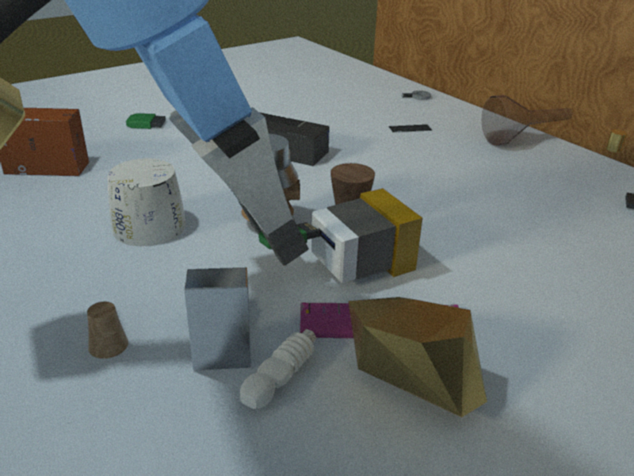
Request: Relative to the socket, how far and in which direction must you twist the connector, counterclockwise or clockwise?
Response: Twist it 14° clockwise.
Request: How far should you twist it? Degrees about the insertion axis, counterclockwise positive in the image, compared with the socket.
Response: -14
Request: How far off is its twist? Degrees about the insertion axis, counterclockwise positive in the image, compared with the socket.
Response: +14
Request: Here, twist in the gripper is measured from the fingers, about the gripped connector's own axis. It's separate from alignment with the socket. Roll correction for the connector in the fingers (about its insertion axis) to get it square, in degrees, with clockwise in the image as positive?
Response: 14°
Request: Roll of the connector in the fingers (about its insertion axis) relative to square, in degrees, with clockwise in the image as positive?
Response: -14°
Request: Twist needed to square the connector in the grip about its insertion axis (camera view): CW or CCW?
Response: CW
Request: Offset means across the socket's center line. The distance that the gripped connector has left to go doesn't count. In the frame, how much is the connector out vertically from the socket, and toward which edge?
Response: 8.9 mm, toward the top edge
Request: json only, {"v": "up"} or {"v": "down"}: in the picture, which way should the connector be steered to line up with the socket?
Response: {"v": "down"}
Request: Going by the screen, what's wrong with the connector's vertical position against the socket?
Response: It's high
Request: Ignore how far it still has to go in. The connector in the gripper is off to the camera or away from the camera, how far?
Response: Away from the camera, 11.0 mm.
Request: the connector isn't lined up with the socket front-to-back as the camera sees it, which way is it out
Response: back, away from the camera
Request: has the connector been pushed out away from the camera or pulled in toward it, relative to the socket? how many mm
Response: pushed out away from the camera, 11.0 mm
